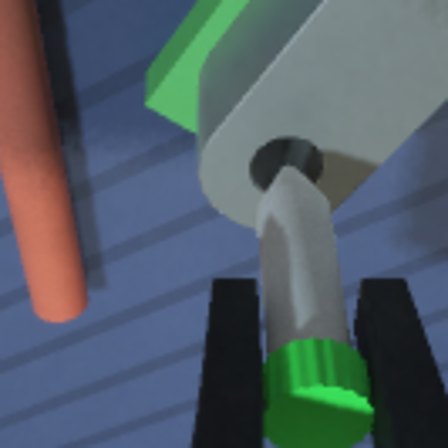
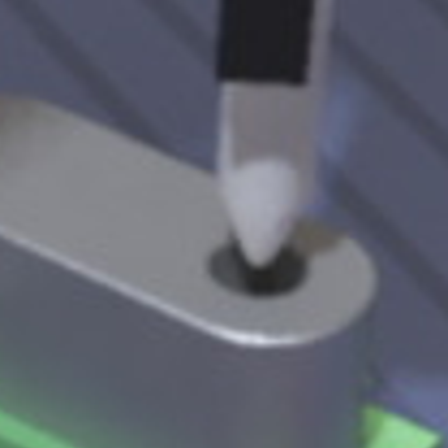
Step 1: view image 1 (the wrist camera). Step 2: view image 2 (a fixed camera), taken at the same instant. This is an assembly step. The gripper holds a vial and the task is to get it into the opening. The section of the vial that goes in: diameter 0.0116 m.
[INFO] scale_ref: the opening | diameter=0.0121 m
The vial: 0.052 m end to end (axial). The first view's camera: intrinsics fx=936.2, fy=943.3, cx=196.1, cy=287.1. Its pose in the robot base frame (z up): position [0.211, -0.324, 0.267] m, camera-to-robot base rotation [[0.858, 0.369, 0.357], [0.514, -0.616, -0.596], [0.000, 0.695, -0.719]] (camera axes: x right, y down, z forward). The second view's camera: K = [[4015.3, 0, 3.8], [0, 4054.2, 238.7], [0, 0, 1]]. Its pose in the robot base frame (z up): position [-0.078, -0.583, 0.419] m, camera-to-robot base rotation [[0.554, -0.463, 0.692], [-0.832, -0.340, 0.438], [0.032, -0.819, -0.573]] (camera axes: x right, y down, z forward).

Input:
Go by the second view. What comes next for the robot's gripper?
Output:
It's lined up and straight, so slide it straight in.
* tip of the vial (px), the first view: (288, 172)
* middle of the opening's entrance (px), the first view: (287, 168)
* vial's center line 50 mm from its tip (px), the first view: (316, 411)
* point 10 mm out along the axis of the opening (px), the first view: (291, 206)
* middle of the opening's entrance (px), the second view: (258, 266)
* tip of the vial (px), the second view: (258, 257)
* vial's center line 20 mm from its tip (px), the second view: (270, 117)
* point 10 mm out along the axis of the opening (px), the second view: (264, 197)
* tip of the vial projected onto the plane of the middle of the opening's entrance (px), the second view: (258, 265)
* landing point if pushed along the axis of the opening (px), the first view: (288, 168)
